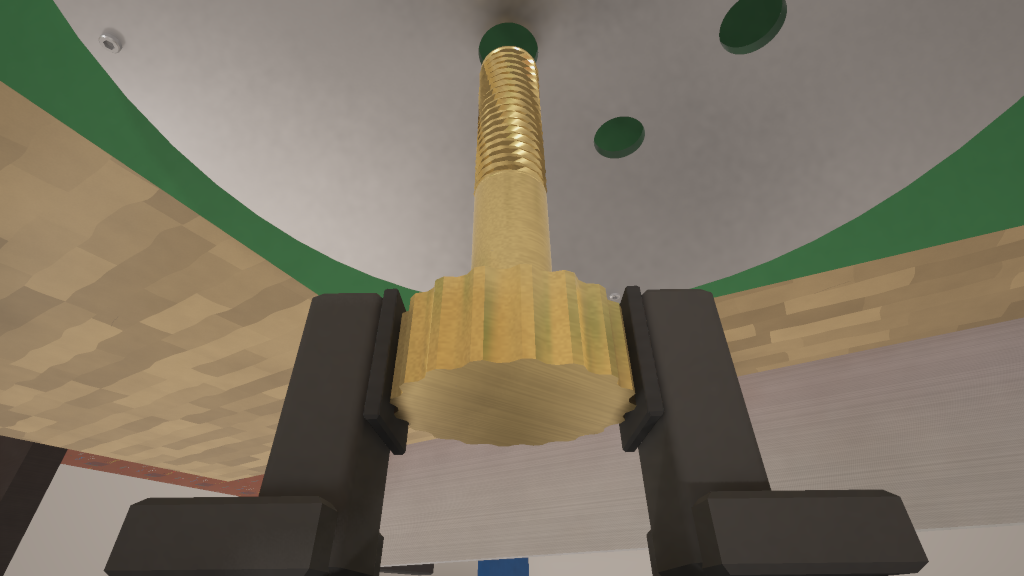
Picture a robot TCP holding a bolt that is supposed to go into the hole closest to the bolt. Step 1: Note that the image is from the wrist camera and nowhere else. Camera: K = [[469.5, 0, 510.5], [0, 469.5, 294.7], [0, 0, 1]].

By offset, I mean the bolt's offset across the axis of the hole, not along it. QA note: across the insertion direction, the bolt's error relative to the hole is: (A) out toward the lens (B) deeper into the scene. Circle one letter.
B
